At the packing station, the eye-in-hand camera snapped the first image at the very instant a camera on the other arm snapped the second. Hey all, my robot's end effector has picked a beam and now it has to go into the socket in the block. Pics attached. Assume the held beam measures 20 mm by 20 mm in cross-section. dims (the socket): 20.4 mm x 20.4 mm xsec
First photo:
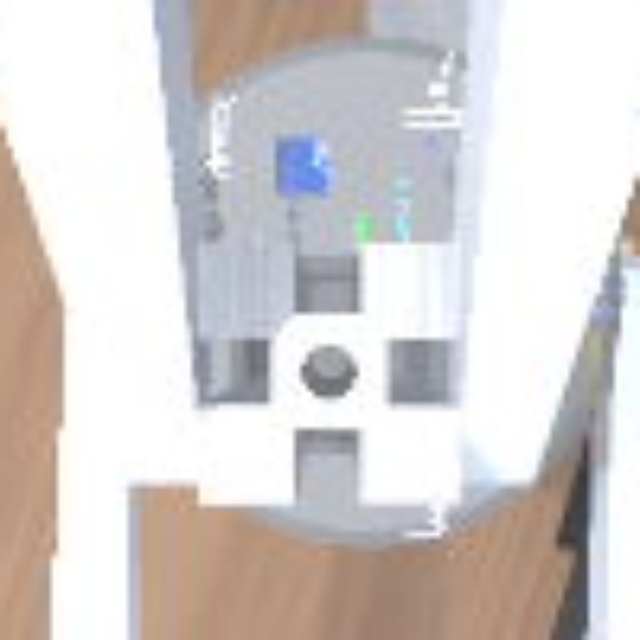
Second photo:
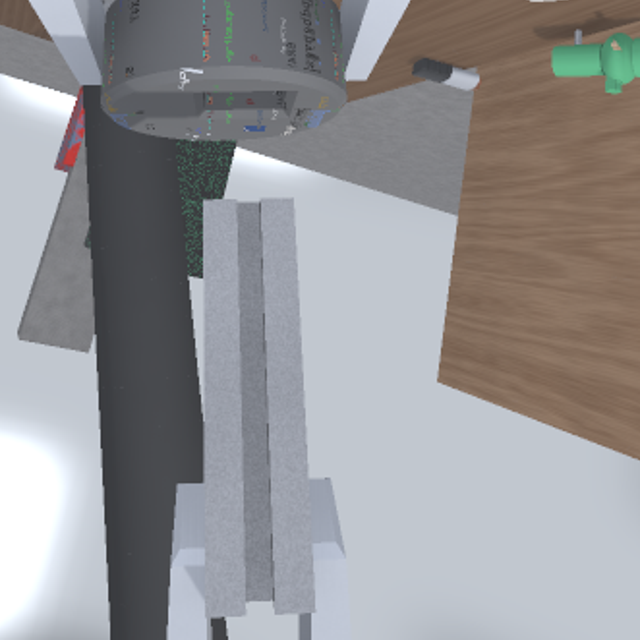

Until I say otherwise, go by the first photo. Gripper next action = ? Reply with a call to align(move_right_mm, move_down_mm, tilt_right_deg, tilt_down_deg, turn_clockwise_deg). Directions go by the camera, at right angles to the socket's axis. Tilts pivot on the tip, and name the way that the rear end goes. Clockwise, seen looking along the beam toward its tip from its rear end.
align(0.0, 0.0, 0, 0, 0)
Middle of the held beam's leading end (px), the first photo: [329, 358]
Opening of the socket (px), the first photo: [329, 356]
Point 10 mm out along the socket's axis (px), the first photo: [329, 357]
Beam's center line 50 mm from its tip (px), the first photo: [329, 366]
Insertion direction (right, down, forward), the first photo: [0.00, -0.03, 1.00]
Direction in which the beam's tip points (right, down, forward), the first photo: [0.00, -0.03, 1.00]
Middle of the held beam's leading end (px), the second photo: [247, 204]
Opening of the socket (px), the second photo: [244, 106]
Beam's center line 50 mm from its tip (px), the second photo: [254, 449]
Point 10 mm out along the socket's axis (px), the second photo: [245, 145]
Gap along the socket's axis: 24.1 mm
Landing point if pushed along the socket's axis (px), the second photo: [244, 106]
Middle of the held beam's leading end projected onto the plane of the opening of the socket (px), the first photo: [329, 356]

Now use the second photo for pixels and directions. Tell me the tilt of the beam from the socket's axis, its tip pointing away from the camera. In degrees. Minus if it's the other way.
0

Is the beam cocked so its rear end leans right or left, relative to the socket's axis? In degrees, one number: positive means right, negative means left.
0
